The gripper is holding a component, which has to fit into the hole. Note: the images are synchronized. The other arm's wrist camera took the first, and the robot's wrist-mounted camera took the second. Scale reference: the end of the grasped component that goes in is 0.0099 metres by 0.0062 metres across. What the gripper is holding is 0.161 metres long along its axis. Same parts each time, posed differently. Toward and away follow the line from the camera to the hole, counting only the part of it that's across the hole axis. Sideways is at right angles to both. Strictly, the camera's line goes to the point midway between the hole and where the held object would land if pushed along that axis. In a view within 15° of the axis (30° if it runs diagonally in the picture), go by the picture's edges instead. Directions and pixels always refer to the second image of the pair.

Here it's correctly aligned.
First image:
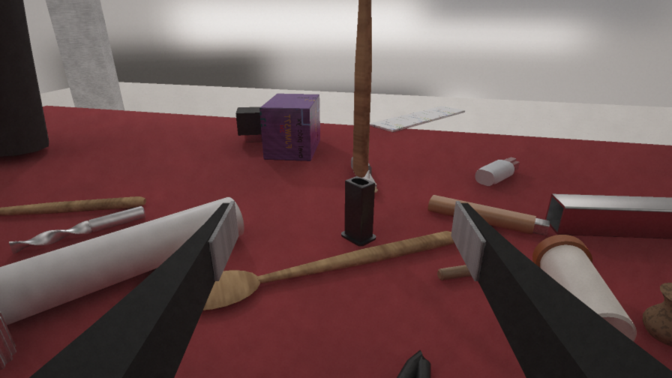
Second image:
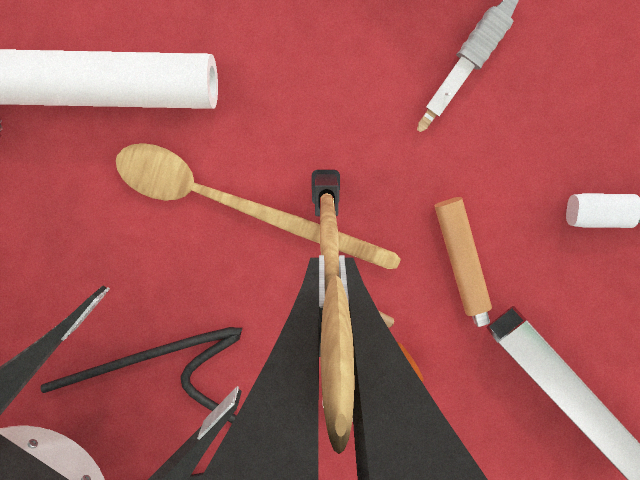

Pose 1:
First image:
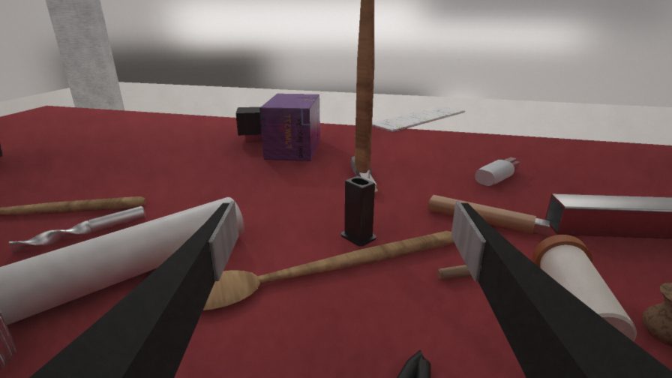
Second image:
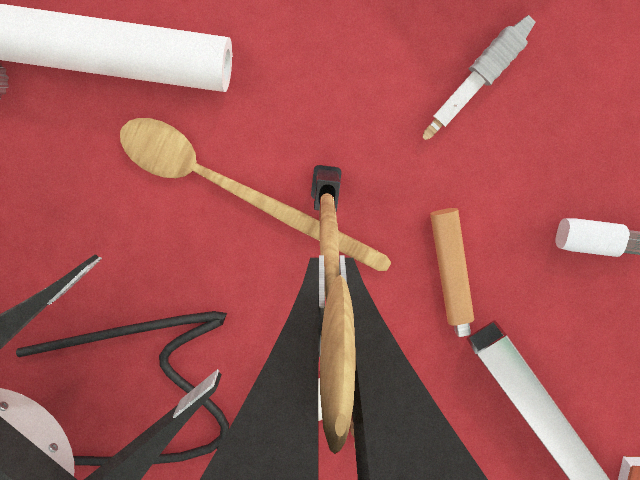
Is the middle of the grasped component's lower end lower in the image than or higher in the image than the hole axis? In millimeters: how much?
1.7 mm lower
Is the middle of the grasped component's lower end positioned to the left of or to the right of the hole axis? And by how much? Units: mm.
0.2 mm left
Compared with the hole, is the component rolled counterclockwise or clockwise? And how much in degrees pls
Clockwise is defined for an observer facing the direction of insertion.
3 degrees counterclockwise
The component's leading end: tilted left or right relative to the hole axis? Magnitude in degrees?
0 degrees
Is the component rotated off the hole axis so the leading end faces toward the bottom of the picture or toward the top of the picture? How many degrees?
0 degrees
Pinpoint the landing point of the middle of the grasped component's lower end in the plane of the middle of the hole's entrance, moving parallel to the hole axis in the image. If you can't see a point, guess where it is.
(326, 199)
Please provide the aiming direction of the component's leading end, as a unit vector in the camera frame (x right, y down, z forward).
[0.00, -0.28, 0.96]

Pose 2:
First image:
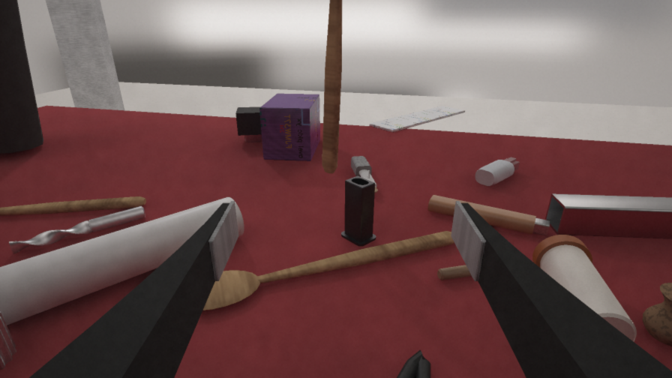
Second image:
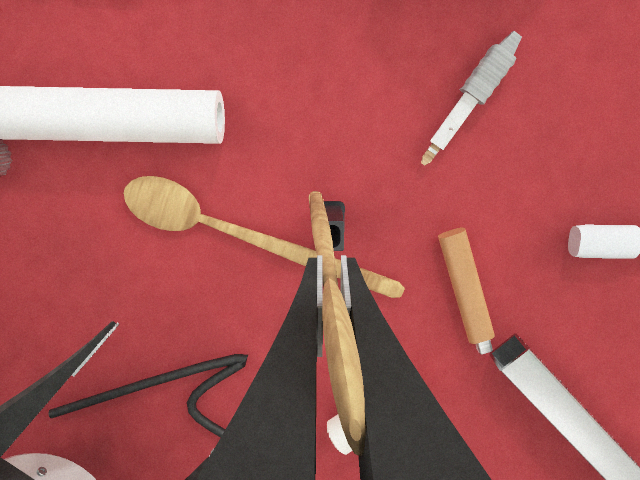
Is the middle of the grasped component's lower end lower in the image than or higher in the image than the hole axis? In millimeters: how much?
18.2 mm higher
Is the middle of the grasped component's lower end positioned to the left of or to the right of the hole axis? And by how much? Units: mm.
7.7 mm left
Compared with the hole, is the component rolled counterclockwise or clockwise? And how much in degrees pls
10 degrees counterclockwise
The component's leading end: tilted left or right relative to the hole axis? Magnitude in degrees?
3 degrees left
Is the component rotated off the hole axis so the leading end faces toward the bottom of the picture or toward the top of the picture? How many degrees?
1 degree up
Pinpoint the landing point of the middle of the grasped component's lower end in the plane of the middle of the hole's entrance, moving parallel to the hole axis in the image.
(316, 198)
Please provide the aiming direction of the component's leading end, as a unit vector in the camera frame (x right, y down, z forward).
[-0.04, -0.29, 0.96]

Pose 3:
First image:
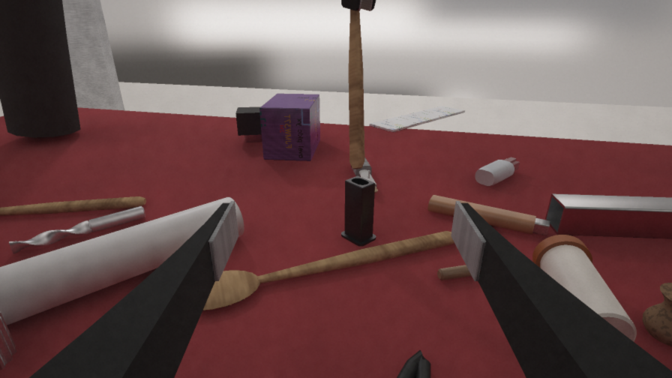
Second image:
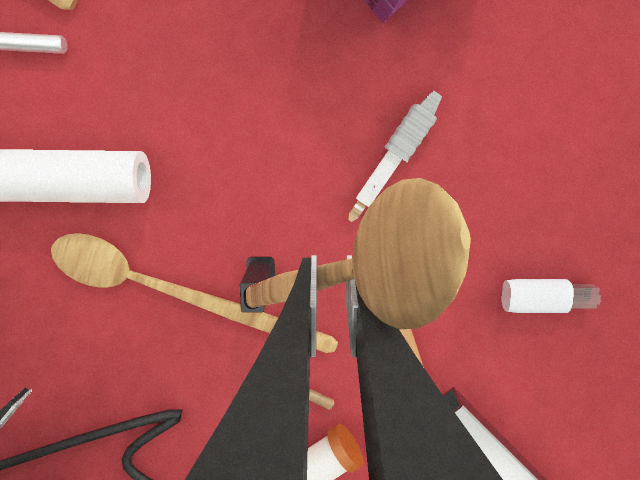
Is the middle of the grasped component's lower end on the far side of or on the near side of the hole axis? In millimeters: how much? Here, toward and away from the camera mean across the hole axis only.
3.3 mm to the near side
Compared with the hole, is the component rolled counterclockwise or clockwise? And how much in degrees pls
0 degrees
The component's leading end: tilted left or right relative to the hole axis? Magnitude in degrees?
10 degrees left
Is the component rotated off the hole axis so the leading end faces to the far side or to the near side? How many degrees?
29 degrees to the far side
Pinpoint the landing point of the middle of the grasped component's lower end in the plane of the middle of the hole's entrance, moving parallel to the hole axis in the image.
(253, 291)
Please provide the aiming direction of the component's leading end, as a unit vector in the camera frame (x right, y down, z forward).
[-0.33, 0.16, 0.93]
